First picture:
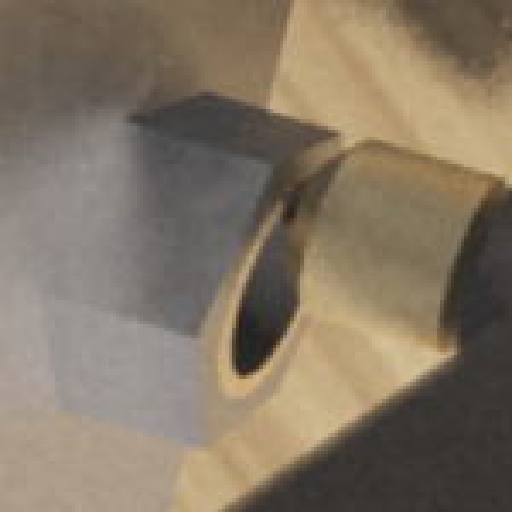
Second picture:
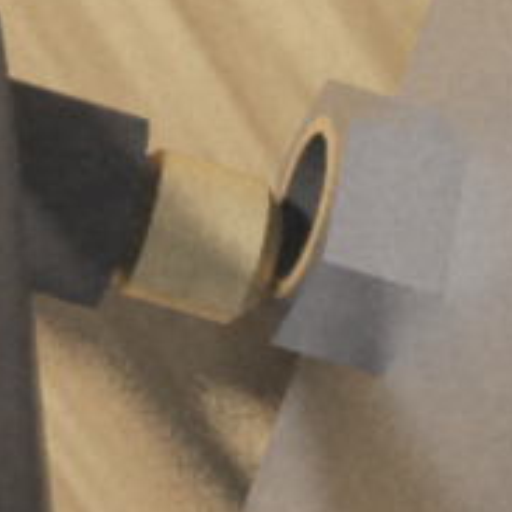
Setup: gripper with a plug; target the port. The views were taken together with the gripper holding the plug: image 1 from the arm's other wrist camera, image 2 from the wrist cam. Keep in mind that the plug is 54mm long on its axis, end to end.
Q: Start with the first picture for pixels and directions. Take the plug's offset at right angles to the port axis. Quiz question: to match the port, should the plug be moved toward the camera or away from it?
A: Away from it
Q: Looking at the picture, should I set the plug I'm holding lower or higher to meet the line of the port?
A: lower
